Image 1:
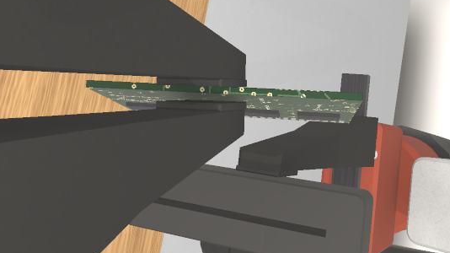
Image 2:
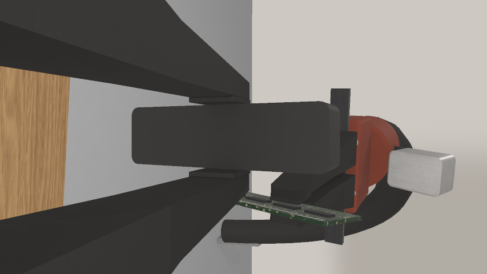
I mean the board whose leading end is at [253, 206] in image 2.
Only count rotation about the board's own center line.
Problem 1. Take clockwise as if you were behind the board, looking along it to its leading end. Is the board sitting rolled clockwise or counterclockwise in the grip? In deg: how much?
1 degree clockwise

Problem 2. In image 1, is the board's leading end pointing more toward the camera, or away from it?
Away

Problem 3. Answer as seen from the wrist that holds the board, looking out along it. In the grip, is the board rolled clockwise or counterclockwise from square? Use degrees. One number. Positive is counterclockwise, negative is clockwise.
-1

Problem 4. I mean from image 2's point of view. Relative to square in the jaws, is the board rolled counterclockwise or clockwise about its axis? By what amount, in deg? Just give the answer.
1 degree counterclockwise

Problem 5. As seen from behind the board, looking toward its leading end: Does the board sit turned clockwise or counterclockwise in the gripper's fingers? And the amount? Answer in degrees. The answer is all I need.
1 degree clockwise
